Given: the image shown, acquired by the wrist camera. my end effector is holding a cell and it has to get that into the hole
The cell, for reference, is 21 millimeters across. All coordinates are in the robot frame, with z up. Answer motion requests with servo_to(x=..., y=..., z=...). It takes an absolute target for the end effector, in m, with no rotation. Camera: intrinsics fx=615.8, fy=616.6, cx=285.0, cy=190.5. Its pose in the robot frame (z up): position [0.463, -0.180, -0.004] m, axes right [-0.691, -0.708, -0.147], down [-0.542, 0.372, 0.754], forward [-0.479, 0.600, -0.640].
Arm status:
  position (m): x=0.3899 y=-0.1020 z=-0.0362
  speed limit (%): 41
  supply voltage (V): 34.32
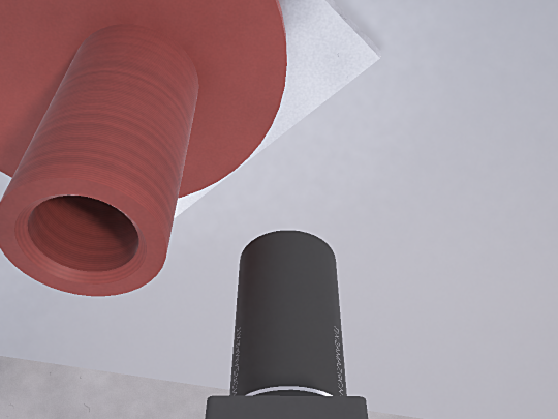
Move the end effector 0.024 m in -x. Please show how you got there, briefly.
Now at x=0.3899 y=-0.1020 z=-0.0362
Move by x=-0.0240 y=0.0000 z=0.0000
x: 0.3899 - 0.0240 = 0.3659
y: -0.1020 + 0.0000 = -0.1020
z: -0.0362 + 0.0000 = -0.0362
So: servo_to(x=0.3659, y=-0.1020, z=-0.0362)

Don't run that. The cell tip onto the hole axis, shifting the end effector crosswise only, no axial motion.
servo_to(x=0.4246, y=-0.0752, z=-0.0306)
